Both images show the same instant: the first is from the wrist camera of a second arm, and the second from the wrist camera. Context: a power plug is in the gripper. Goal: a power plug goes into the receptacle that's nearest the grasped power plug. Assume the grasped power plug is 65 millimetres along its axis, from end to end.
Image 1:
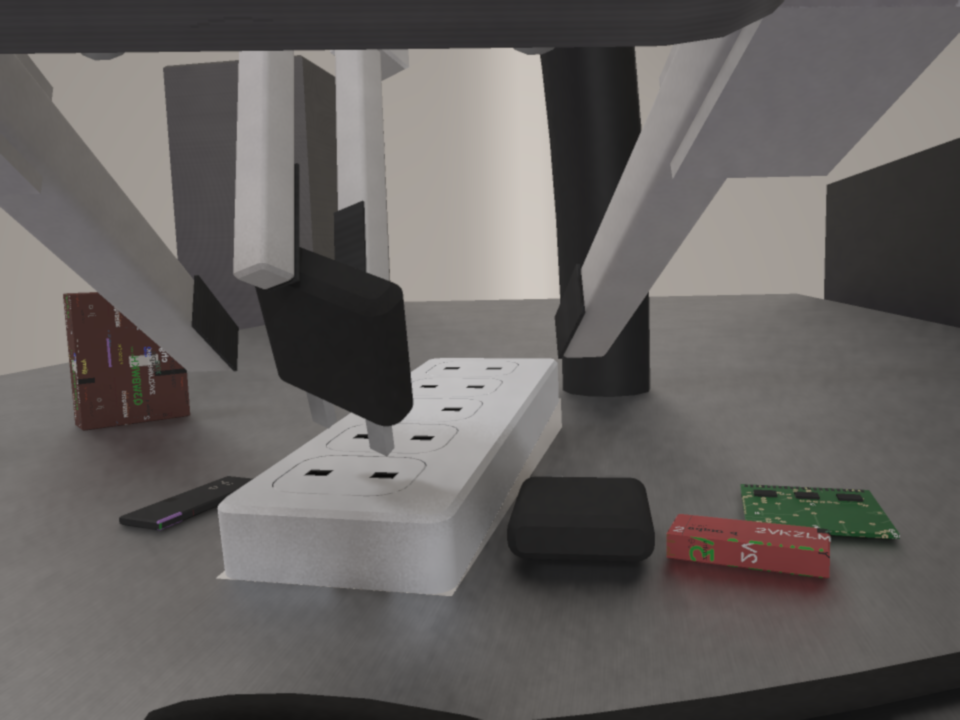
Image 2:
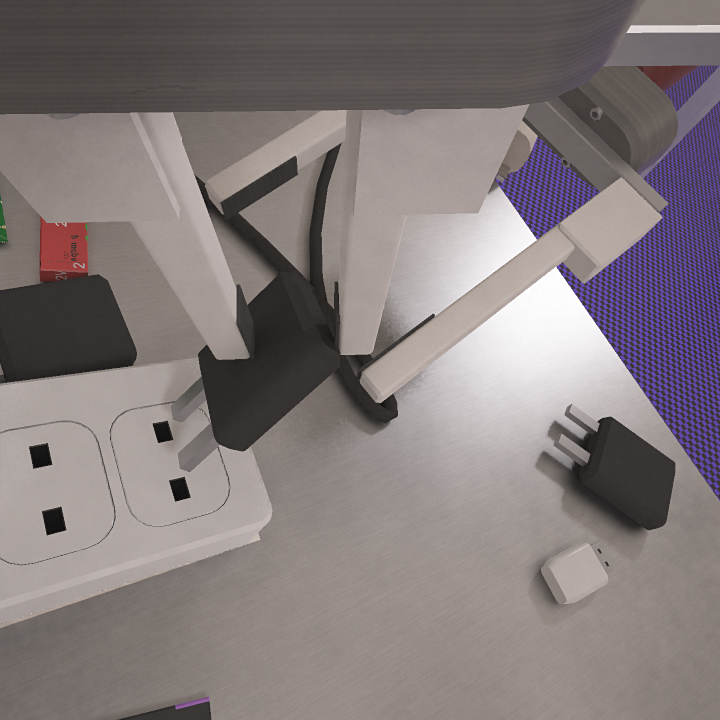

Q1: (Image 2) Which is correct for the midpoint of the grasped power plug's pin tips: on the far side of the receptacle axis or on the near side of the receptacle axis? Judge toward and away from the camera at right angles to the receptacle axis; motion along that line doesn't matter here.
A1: far side
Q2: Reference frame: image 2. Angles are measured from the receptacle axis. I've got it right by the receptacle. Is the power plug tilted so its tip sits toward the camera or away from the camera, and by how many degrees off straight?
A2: Tip toward the camera, 29°
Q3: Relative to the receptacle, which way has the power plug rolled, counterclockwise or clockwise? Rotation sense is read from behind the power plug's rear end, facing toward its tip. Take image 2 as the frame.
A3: clockwise
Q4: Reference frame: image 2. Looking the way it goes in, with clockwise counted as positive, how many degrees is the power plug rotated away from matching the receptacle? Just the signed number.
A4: +17
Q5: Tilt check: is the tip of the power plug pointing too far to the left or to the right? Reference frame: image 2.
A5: left
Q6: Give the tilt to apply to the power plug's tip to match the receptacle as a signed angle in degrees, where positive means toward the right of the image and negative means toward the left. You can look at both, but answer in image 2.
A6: +18°
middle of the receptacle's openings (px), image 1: (351, 473)
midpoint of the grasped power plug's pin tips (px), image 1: (353, 435)
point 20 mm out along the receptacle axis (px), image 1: (346, 412)
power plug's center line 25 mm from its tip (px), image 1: (343, 379)
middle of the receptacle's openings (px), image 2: (171, 459)
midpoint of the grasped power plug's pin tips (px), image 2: (178, 438)
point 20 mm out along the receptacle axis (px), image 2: (183, 435)
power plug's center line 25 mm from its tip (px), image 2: (228, 391)
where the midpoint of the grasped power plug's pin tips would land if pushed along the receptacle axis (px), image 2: (171, 454)
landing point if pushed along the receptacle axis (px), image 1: (356, 474)
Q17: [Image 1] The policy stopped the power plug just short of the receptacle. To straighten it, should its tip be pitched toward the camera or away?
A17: Its tip should be pitched toward the camera.
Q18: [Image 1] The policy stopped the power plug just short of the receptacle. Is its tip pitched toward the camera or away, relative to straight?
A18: Its tip is pitched away from the camera.
